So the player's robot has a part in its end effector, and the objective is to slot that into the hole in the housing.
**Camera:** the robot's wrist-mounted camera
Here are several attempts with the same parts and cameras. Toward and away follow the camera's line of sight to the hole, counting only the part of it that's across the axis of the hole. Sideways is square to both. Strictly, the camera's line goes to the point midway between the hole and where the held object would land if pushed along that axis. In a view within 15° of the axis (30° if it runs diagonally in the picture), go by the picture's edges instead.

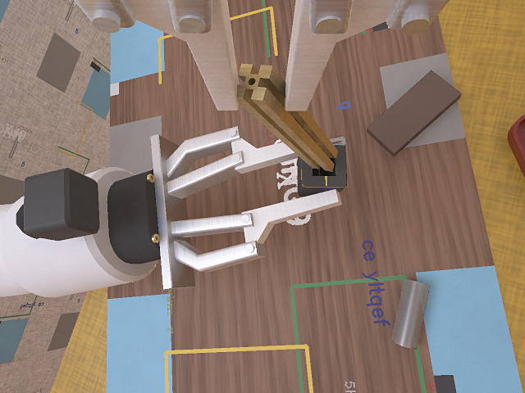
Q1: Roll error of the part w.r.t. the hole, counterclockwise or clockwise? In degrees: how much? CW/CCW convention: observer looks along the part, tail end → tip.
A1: Clockwise, 17°
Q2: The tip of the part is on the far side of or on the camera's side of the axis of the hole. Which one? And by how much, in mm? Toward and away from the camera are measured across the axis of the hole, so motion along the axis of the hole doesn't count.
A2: Far side, 1.3 mm
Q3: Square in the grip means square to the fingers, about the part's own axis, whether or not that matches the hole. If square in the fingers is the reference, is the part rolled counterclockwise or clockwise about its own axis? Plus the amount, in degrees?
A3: Clockwise, 17°
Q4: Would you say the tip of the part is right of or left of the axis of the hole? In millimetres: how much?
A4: Left, 0.9 mm
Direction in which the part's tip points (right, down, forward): [0.40, 0.19, 0.90]
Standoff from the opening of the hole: 3.2 mm

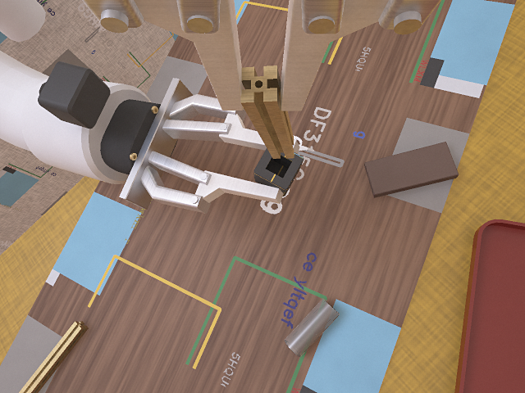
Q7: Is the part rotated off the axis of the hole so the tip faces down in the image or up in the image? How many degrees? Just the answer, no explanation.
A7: Up, 3°
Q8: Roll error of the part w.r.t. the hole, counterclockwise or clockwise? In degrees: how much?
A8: Counterclockwise, 29°
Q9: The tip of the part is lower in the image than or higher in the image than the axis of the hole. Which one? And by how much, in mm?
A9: Higher, 1.8 mm
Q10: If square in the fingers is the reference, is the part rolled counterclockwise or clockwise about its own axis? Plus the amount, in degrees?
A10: 0°
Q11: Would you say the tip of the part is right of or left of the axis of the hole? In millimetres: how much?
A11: Right, 1.1 mm
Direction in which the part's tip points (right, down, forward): [0.14, 0.10, 0.99]
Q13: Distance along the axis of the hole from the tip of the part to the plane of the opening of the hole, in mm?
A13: Unclear when looking along the axis: about 19 to 41 mm. A side view would help.

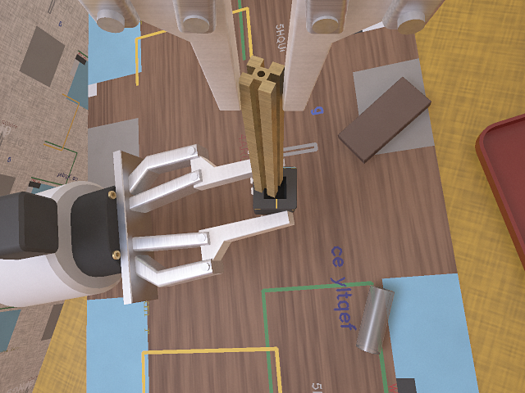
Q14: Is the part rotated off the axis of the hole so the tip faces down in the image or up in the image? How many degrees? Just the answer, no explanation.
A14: Down, 12°
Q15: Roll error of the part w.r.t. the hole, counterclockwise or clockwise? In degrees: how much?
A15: Clockwise, 23°
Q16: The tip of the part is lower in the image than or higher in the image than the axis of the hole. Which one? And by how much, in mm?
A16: Higher, 0.6 mm
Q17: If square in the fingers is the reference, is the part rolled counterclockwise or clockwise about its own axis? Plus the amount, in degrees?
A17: Clockwise, 23°
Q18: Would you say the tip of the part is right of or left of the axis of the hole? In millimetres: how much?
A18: Left, 3.0 mm
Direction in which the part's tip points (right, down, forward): [0.04, 0.36, 0.93]
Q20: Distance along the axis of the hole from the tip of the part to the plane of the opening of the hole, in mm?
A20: Unclear when looking along the axis: about 0 to 17 mm. A side view would help.

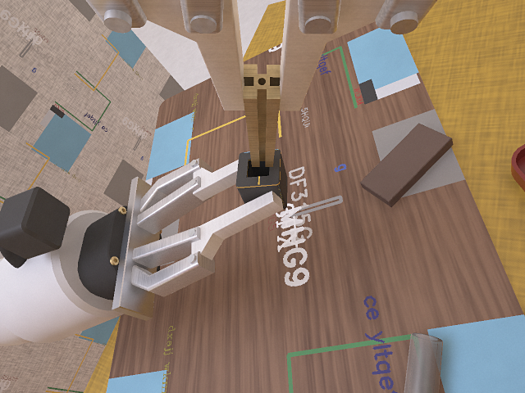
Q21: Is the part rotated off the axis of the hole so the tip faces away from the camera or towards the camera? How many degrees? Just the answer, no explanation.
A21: Away, 26°
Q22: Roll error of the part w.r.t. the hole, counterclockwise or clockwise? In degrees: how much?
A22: 0°
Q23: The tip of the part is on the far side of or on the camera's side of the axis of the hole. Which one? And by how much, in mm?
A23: Far side, 2.7 mm
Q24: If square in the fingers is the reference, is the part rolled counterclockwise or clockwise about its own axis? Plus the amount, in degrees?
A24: 0°
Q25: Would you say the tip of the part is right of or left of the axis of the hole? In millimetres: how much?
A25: Right, 3.5 mm
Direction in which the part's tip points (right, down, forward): [0.00, 0.16, 0.99]
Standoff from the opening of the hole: 3.1 mm

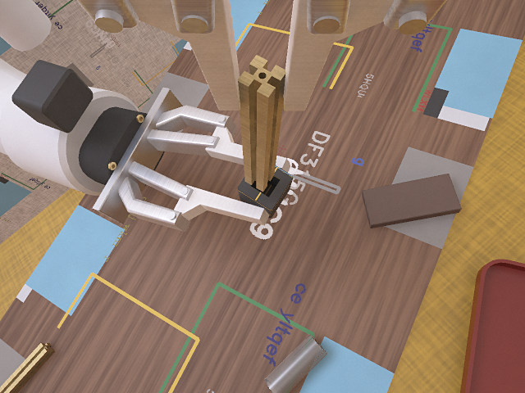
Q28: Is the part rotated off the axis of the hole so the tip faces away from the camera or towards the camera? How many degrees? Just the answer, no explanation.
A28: Towards, 5°
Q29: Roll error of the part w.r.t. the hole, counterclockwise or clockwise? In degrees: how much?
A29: Counterclockwise, 1°
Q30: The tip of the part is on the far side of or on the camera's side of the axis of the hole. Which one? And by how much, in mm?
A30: Camera's side, 0.9 mm
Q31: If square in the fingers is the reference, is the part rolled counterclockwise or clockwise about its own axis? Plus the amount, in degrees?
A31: Clockwise, 31°
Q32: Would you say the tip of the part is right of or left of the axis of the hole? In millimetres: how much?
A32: Left, 2.8 mm
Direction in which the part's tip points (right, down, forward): [-0.02, 0.31, 0.95]
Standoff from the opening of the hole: 10.7 mm

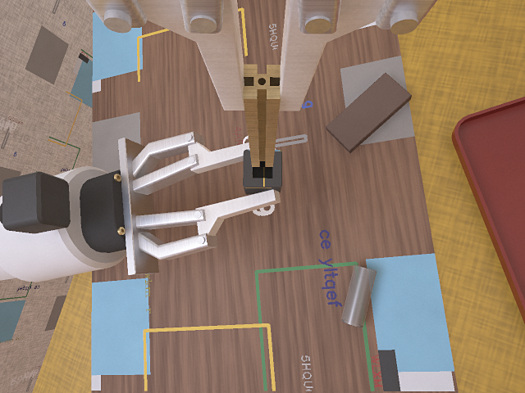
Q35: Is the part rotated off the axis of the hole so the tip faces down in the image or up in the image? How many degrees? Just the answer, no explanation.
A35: 0°
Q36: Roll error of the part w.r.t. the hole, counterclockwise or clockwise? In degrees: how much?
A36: 0°
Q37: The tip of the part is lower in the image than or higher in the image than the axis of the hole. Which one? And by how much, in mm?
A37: 0.0 mm
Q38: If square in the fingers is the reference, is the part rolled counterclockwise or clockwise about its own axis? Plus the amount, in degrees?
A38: 0°
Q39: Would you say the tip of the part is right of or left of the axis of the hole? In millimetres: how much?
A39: 0.0 mm
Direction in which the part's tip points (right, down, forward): [0.00, 0.16, 0.99]
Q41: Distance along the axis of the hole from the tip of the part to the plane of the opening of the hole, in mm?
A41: Unclear when looking along the axis: about 17 to 38 mm. A side view would help.

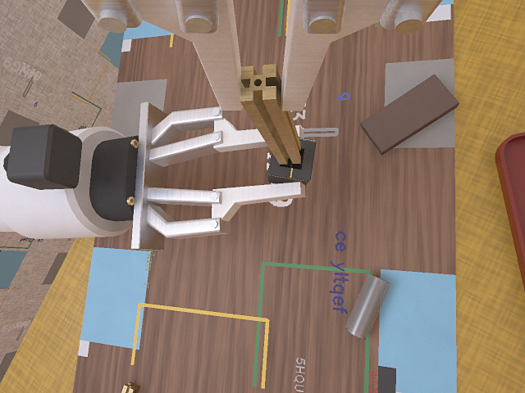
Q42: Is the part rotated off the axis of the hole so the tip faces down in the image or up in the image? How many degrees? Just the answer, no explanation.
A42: Down, 1°
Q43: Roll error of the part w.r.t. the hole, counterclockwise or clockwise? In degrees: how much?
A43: Counterclockwise, 9°
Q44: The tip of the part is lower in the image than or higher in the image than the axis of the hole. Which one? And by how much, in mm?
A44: Higher, 0.3 mm
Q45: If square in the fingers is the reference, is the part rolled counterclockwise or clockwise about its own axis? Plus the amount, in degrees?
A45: 0°
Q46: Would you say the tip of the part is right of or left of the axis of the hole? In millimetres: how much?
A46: Left, 1.5 mm
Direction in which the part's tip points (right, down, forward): [0.18, 0.14, 0.97]
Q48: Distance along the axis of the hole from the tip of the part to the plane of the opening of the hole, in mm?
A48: Unclear when looking along the axis: about 0 to 19 mm. A side view would help.
